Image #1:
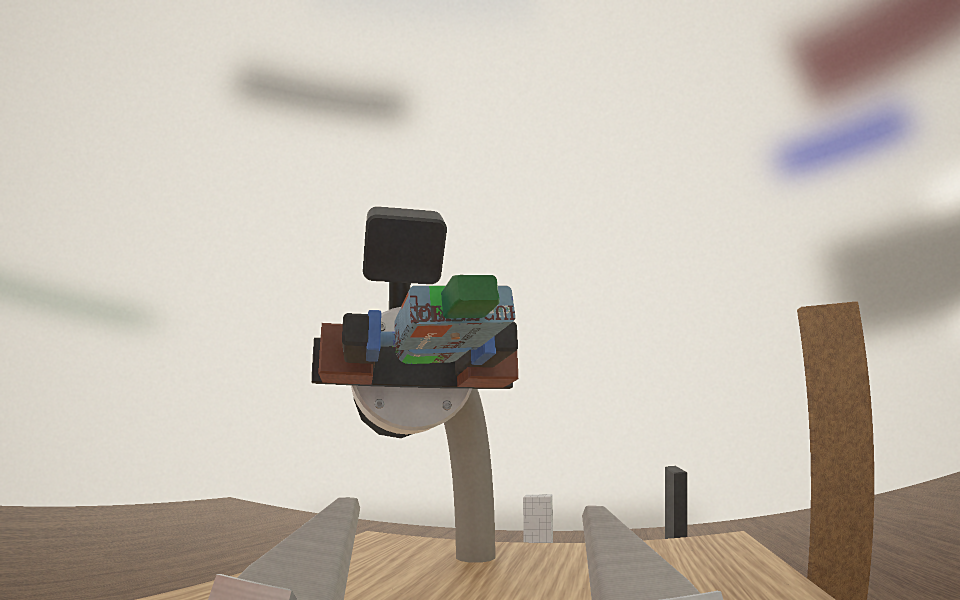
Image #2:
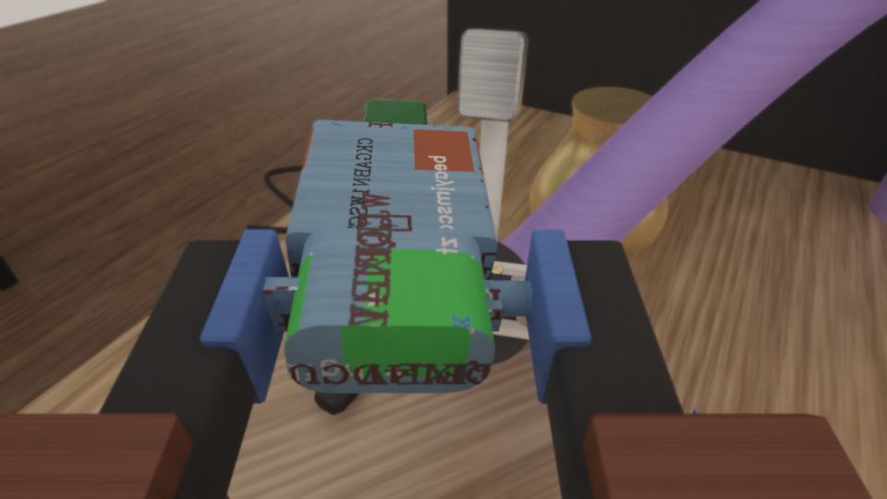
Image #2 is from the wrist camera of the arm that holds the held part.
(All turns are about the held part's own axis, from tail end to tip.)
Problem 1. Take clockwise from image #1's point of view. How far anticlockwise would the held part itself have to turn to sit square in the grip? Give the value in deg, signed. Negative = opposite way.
-4.9
